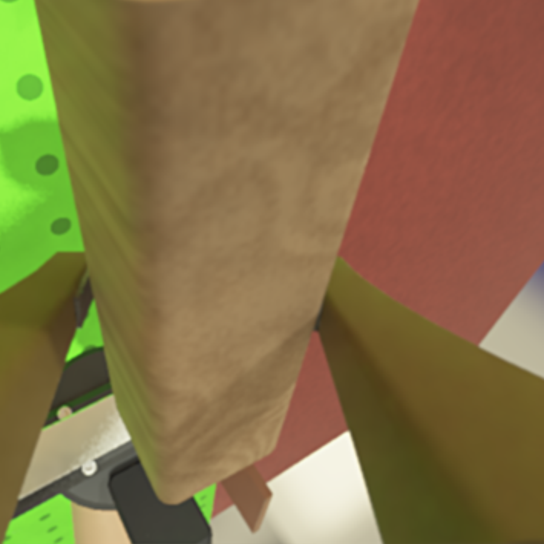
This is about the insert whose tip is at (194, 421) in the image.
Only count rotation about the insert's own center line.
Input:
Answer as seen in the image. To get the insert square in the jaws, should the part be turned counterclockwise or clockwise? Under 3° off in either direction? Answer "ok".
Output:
clockwise
